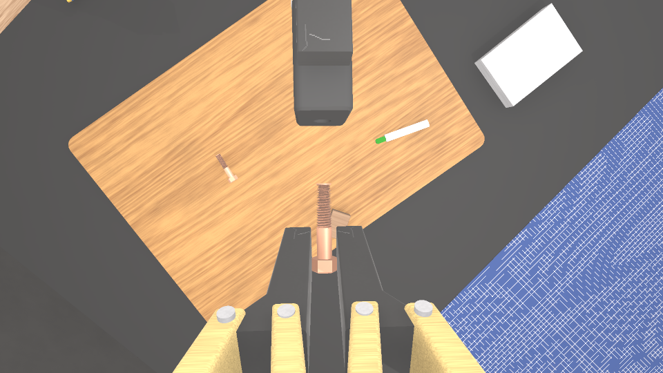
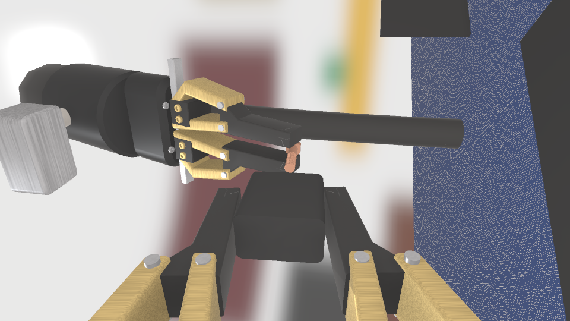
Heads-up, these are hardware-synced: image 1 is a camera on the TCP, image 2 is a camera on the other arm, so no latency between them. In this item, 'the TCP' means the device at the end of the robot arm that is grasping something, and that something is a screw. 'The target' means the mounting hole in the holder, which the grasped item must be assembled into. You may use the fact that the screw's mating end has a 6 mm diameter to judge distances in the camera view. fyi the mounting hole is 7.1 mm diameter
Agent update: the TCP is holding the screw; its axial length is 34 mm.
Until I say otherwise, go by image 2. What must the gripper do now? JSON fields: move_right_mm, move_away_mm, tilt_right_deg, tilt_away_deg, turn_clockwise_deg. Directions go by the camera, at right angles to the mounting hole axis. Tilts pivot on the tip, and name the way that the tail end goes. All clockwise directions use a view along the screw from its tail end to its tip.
{"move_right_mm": 5.0, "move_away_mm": -0.5, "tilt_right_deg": 0, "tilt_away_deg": 1, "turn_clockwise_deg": 0}
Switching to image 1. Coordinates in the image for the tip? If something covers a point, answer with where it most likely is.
(323, 183)
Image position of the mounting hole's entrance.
(322, 121)
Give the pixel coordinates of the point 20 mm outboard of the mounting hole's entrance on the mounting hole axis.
(323, 171)
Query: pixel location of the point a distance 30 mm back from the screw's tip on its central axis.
(324, 261)
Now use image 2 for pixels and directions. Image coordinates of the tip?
(289, 168)
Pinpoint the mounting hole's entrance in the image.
(296, 191)
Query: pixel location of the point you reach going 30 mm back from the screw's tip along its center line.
(293, 148)
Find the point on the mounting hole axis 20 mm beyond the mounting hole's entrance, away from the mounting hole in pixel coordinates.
(298, 172)
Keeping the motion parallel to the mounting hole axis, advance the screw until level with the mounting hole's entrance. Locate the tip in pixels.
(285, 190)
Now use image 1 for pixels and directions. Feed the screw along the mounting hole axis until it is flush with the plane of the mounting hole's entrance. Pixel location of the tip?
(322, 118)
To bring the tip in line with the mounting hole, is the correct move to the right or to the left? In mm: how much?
0.0 mm
